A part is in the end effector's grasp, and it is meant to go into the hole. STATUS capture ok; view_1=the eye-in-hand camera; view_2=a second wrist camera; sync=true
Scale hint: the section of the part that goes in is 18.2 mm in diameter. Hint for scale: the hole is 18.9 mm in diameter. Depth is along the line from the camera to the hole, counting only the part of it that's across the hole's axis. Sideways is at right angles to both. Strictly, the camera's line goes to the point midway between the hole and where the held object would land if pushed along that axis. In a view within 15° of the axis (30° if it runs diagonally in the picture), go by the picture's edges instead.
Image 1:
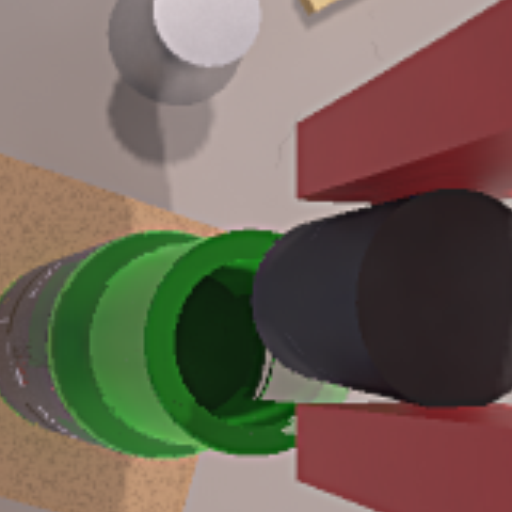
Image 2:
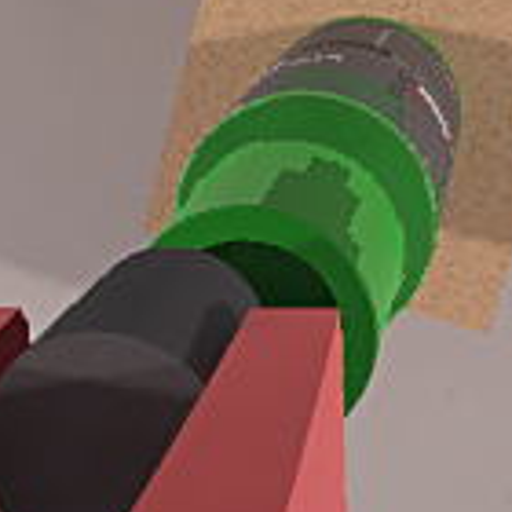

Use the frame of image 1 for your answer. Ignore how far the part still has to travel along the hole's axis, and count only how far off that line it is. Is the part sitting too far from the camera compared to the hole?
Yes
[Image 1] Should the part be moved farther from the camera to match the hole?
No
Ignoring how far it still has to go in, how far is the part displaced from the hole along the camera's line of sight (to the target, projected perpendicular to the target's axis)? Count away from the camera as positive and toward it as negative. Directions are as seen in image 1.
+4.1 mm
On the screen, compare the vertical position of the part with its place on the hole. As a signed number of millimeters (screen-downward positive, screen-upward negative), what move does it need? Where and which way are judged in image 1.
+4.2 mm
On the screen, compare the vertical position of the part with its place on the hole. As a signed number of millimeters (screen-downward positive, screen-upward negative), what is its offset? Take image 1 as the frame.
-4.2 mm
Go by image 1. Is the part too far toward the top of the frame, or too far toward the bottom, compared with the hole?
Too far toward the top
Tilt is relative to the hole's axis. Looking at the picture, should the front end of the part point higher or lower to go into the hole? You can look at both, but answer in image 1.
lower
